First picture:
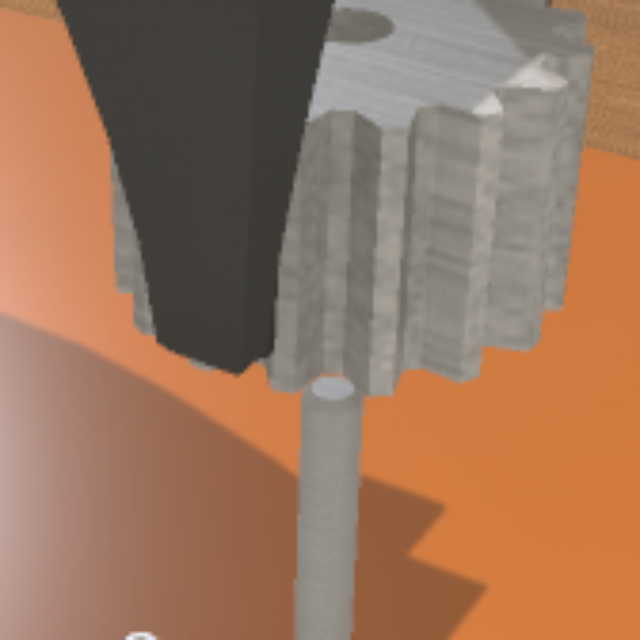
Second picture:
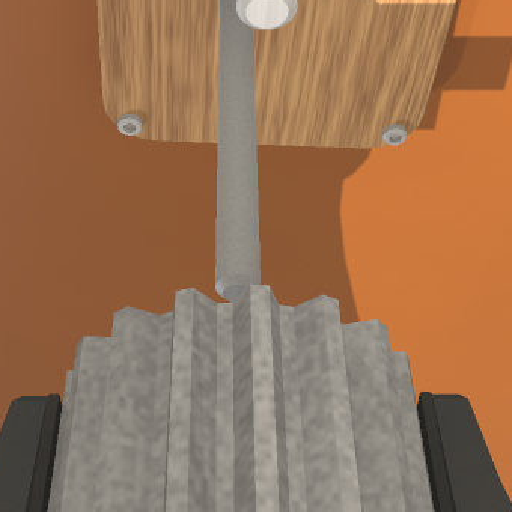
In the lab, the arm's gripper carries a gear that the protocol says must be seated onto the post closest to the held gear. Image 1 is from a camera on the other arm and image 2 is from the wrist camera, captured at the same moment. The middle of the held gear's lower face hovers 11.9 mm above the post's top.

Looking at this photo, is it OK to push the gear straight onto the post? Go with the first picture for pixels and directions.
Yes. It's lined up and straight, so push it straight on.
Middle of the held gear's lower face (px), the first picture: x=338, y=273
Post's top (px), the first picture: x=332, y=387
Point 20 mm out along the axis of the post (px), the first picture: x=341, y=189
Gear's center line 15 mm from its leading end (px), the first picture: x=344, y=114
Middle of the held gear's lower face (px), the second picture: x=238, y=383
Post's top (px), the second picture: x=238, y=293
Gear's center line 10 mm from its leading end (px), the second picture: x=239, y=471
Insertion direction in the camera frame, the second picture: [0.00, -0.66, 0.75]
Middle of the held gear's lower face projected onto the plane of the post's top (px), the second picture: x=238, y=293
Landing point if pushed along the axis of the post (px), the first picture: x=333, y=388

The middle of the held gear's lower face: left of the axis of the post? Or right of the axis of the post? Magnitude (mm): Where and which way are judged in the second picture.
0.0 mm
